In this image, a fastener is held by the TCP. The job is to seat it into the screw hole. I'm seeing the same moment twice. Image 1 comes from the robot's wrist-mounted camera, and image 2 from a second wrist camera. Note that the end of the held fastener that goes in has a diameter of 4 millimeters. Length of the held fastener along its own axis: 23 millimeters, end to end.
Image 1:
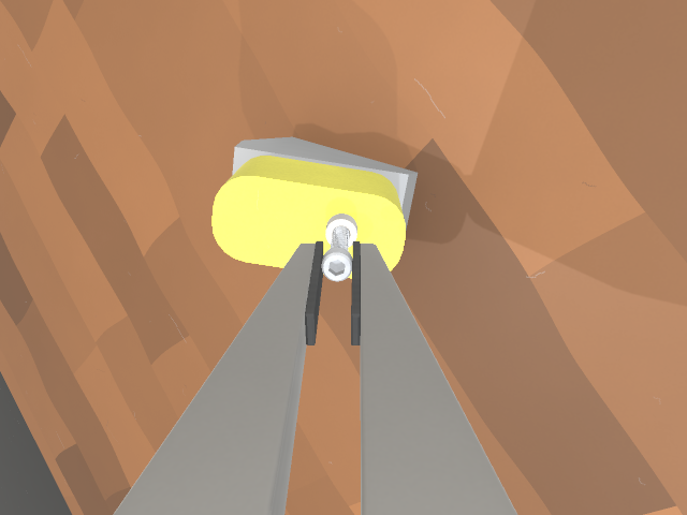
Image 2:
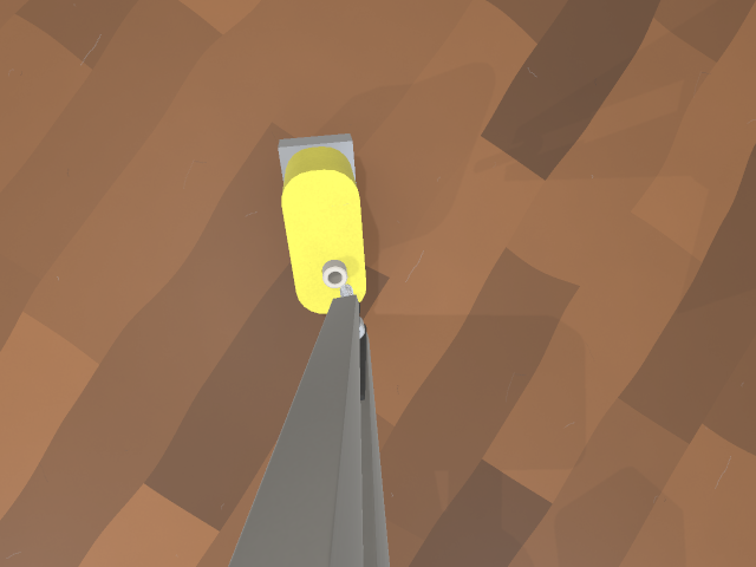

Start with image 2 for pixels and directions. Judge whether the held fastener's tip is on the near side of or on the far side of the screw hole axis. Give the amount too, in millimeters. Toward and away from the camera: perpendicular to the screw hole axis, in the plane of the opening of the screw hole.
0 mm
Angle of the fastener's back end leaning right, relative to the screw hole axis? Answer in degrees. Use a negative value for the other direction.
1
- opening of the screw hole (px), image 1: (341, 234)
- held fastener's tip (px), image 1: (341, 233)
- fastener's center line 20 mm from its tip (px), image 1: (337, 263)
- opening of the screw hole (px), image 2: (335, 278)
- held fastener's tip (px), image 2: (346, 289)
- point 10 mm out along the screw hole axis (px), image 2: (336, 294)
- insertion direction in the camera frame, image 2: [-0.12, -0.50, 0.86]
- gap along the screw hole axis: 8 mm
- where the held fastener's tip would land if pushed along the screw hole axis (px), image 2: (344, 276)
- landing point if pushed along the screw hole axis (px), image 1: (342, 223)
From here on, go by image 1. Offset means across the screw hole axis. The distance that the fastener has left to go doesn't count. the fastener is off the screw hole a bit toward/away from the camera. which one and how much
toward, 3 mm
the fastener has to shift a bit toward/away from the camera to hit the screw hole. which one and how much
away, 3 mm
